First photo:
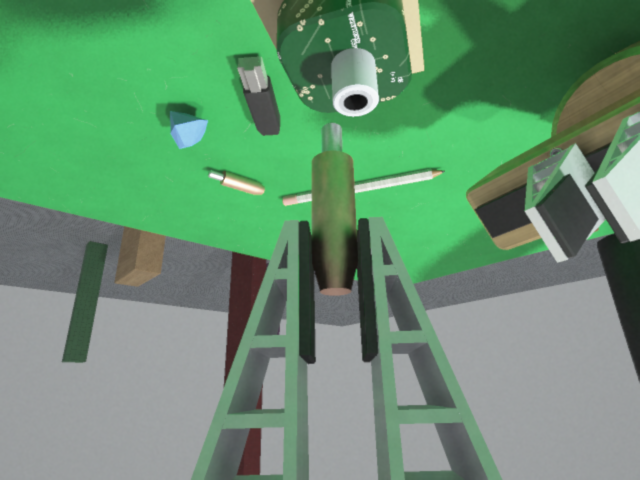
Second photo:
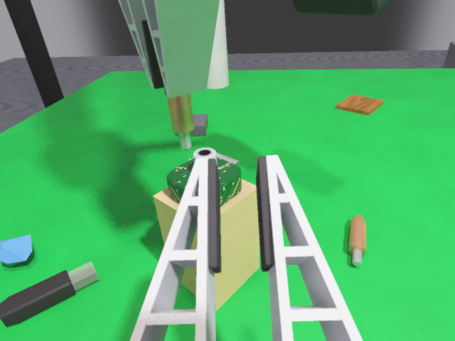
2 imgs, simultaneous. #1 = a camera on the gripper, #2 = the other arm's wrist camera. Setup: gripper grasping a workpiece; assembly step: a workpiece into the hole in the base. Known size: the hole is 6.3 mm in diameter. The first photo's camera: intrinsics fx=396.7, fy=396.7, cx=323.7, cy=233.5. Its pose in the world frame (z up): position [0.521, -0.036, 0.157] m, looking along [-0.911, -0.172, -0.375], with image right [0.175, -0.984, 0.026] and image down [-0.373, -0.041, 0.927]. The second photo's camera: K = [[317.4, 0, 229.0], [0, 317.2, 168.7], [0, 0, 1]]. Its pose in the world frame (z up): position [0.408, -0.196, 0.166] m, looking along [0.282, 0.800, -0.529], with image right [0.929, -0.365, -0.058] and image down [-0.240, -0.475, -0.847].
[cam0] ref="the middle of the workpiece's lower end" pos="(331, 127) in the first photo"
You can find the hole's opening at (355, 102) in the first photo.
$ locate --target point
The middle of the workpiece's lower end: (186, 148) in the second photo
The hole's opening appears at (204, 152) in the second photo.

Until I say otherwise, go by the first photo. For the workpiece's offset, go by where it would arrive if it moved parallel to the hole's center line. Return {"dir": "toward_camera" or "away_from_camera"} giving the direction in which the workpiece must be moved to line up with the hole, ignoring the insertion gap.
{"dir": "toward_camera"}
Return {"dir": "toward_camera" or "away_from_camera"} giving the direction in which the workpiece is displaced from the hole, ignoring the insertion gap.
{"dir": "away_from_camera"}
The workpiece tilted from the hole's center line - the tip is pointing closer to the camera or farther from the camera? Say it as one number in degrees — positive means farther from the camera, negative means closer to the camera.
0
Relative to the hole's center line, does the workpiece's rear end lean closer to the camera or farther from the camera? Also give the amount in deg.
0°
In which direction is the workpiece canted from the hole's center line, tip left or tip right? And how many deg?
right, 1°
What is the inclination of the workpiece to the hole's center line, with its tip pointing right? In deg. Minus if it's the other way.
1
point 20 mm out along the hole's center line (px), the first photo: (360, 171)
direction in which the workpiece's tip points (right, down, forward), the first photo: [-0.01, -0.93, 0.38]
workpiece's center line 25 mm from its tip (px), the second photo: (179, 100)
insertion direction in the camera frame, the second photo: [0.06, 0.85, 0.53]
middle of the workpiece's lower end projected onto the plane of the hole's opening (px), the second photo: (186, 152)
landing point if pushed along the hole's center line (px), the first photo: (331, 120)
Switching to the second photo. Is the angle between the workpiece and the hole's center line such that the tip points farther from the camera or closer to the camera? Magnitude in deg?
closer, 1°
